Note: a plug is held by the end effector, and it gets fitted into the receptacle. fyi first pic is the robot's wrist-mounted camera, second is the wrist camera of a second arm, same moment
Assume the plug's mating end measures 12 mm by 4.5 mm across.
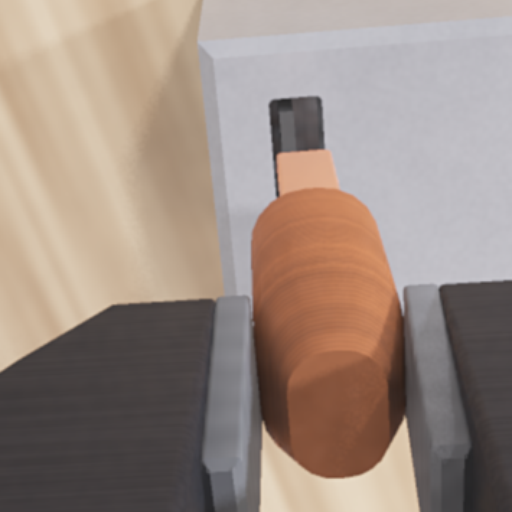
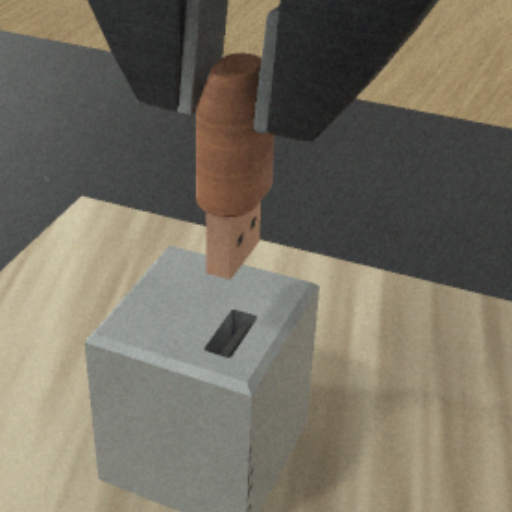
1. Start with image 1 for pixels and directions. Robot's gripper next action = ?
It's lined up and straight, so push it straight in.
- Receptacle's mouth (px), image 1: (299, 161)
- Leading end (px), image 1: (308, 219)
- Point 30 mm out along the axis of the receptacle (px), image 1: (318, 286)
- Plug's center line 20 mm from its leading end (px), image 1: (324, 320)
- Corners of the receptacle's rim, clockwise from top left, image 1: (267, 99), (322, 95), (329, 221), (278, 225)
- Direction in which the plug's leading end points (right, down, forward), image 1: [-0.04, -0.47, 0.88]
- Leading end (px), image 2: (233, 257)
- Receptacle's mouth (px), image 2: (231, 332)
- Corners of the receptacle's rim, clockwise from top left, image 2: (232, 308), (259, 316), (230, 358), (202, 350)
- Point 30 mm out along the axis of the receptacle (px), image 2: (234, 182)
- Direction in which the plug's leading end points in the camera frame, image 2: [0.06, 0.80, 0.60]
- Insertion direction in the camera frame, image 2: [0.06, 0.80, 0.60]
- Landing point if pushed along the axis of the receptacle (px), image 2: (231, 333)
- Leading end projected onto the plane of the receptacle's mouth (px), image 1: (299, 161)
